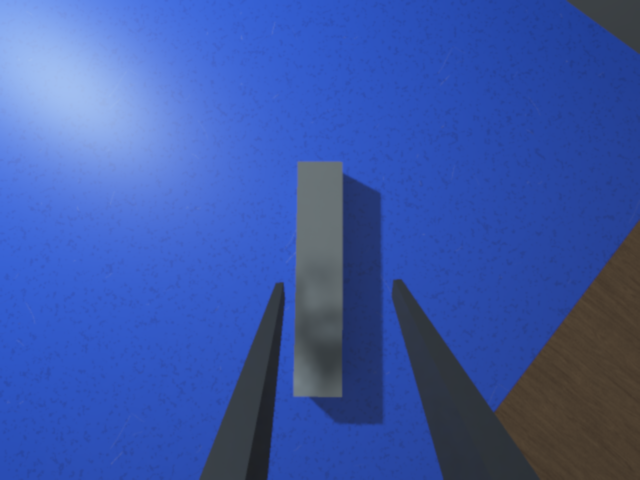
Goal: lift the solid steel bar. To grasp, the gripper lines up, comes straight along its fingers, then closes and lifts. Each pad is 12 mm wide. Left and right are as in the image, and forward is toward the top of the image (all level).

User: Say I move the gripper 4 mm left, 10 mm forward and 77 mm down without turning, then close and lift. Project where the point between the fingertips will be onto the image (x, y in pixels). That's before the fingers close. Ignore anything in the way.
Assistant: (326, 270)

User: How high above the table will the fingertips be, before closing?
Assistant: 9 mm

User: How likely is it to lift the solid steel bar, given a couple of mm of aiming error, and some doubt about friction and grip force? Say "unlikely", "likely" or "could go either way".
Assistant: likely

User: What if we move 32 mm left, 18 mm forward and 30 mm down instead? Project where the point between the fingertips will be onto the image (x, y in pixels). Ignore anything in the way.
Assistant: (285, 257)

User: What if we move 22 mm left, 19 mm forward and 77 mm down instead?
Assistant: (304, 258)
